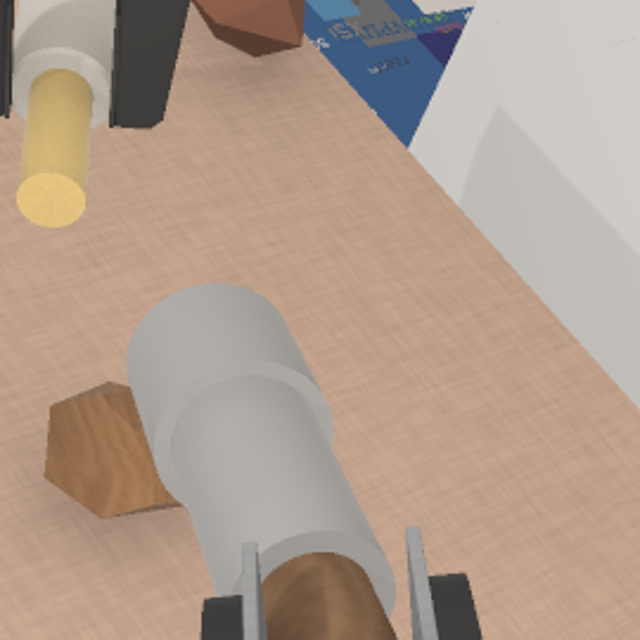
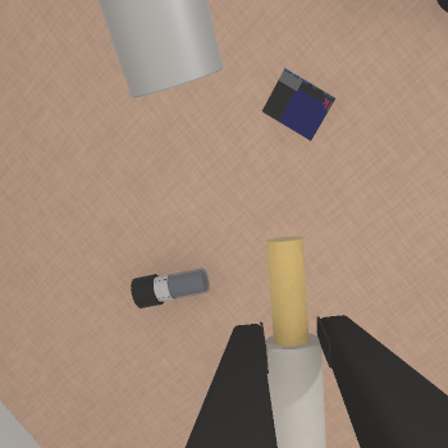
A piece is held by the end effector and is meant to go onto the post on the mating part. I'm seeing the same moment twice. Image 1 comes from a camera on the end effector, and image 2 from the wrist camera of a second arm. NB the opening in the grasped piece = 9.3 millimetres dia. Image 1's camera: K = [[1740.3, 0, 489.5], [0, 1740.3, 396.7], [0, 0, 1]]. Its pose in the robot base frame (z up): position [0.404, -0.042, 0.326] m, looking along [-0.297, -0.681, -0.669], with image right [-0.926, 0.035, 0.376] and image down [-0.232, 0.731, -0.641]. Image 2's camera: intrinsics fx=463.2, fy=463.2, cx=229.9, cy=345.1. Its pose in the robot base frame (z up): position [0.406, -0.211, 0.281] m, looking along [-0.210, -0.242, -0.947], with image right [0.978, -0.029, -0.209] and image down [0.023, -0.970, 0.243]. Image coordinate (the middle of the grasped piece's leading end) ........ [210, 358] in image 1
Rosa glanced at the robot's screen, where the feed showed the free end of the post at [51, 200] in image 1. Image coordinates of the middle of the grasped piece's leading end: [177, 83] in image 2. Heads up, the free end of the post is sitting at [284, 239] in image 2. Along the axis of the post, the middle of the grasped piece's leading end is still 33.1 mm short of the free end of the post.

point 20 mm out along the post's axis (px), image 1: [41, 299]
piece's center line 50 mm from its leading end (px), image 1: [311, 601]
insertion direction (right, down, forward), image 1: [-0.13, -0.67, 0.73]
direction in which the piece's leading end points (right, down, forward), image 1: [-0.32, -0.46, 0.83]
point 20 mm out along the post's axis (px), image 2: [278, 144]
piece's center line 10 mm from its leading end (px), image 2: [160, 23]
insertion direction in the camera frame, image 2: [0.11, 0.94, 0.33]
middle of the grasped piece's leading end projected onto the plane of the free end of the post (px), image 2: [198, 250]
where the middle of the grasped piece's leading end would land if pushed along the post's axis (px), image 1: [207, 188]
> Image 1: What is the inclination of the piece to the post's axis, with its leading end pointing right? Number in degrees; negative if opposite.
-9
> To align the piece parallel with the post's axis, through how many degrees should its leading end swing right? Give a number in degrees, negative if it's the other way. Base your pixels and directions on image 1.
9
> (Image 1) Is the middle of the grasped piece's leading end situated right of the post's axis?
yes
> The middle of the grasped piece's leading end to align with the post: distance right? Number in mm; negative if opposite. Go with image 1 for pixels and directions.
-19.5
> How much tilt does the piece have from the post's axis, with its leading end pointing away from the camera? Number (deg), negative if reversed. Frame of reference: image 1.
15
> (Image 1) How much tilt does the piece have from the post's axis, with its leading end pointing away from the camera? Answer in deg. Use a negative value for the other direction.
15
